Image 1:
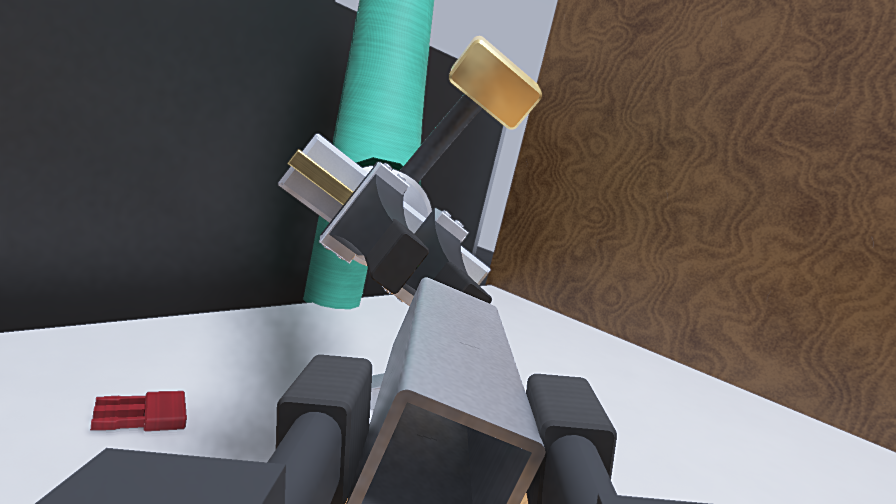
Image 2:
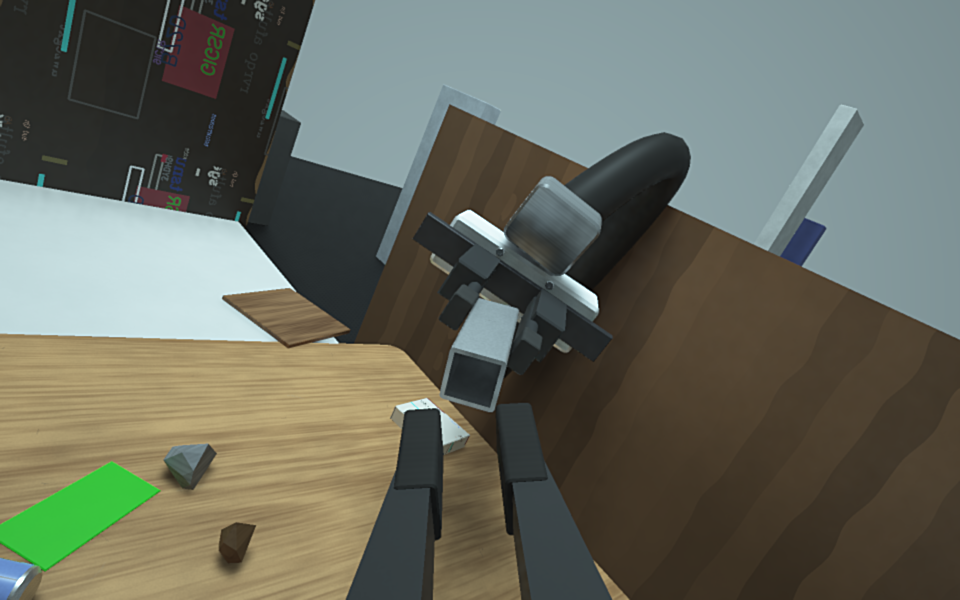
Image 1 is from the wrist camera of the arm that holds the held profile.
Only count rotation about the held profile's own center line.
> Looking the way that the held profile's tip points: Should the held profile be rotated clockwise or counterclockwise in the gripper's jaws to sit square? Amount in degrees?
19 degrees counterclockwise
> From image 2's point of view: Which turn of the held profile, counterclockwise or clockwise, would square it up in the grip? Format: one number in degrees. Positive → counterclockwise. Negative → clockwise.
-19
